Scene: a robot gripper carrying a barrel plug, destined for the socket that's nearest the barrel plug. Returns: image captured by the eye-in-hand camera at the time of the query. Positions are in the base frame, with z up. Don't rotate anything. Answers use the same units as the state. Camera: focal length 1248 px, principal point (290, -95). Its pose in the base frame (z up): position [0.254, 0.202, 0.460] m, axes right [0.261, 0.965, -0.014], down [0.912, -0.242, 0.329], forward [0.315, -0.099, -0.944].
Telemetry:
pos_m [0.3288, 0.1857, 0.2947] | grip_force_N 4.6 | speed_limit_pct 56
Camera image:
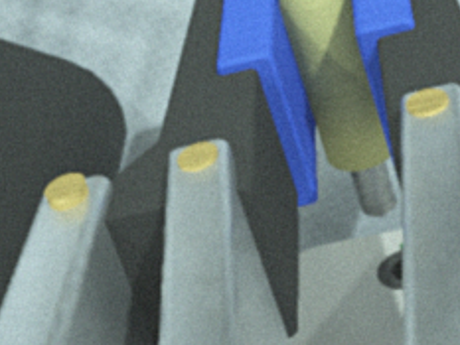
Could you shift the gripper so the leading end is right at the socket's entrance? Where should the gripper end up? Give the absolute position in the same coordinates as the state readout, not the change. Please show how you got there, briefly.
Now at [0.3288, 0.1857, 0.2947]
Move by [0.0122, 0.0017, -0.0013]
x: 0.3288 + 0.0122 = 0.3410
y: 0.1857 + 0.0017 = 0.1874
z: 0.2947 - 0.0013 = 0.2934
Answer: [0.3410, 0.1874, 0.2934]
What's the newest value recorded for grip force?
4.6 N
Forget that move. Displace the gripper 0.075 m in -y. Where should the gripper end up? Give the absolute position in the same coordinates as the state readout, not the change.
[0.3288, 0.1107, 0.2947]
